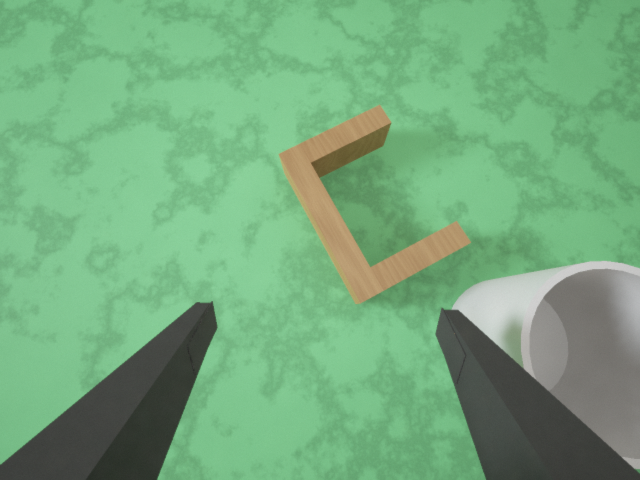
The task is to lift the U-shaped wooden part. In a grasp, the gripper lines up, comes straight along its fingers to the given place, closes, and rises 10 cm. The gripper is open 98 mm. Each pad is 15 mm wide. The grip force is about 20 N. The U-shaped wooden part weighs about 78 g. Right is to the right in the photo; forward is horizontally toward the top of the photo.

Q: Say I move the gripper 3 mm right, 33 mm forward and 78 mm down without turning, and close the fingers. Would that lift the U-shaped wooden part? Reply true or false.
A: false
